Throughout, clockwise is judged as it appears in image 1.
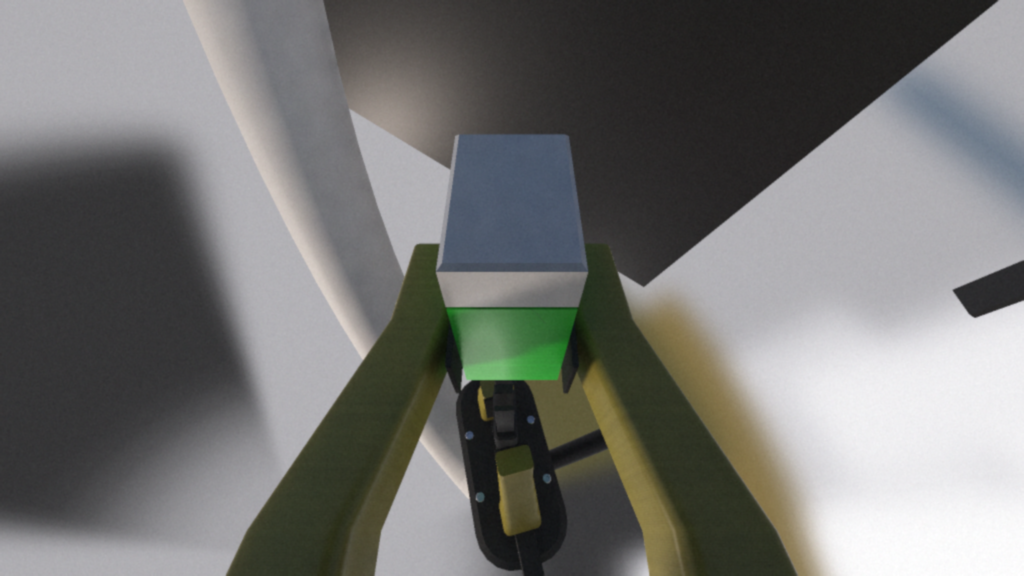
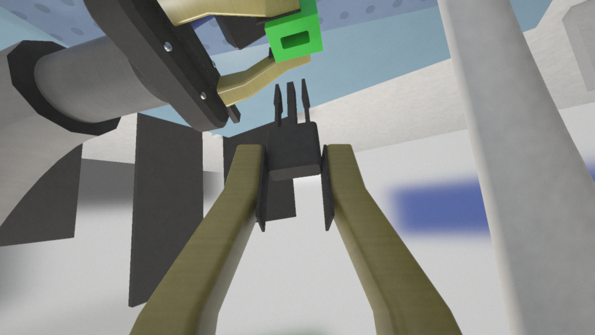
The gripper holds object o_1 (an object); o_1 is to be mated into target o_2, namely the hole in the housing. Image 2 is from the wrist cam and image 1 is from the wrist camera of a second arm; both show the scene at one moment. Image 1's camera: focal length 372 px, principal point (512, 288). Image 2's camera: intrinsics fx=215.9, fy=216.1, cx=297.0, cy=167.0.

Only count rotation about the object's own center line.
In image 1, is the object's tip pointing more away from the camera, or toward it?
Toward

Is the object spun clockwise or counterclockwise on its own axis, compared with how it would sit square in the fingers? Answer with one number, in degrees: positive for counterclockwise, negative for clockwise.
-11
